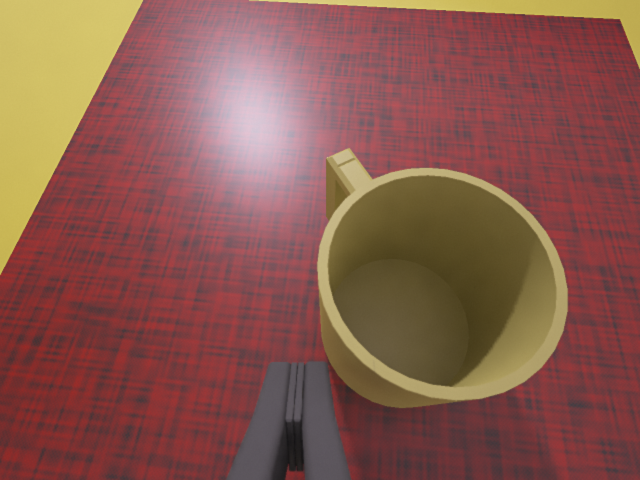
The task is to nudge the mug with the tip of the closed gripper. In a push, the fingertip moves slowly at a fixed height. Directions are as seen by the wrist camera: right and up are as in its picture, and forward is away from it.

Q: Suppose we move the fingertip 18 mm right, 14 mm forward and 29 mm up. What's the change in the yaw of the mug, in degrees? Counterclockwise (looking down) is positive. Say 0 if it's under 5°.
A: -15

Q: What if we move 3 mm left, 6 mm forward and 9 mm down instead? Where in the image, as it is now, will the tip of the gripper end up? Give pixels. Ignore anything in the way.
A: [292, 403]

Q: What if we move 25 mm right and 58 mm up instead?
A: [364, 232]

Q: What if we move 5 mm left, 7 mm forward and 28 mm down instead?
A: [287, 449]

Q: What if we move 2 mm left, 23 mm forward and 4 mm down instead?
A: [296, 373]

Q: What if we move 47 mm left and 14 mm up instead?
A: [173, 349]

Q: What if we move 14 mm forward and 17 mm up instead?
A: [301, 332]

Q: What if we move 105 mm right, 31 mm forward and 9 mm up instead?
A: [530, 338]
